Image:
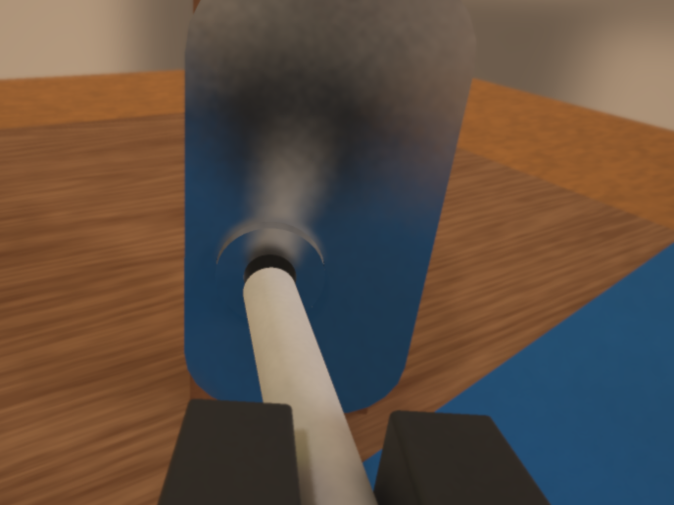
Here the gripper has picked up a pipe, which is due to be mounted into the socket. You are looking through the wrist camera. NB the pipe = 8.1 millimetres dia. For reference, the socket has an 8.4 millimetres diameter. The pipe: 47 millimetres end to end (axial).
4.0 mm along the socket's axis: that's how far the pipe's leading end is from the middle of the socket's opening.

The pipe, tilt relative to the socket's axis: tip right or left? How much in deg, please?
Left, 8°
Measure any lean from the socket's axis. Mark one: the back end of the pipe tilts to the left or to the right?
right
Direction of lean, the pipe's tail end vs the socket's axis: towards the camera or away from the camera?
Towards
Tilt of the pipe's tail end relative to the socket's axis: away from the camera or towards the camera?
Towards
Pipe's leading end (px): (269,291)
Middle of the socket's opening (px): (269,277)
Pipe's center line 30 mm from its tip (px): (306,423)
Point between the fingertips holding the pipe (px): (328,488)
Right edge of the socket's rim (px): (296,278)
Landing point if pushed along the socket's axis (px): (269,278)
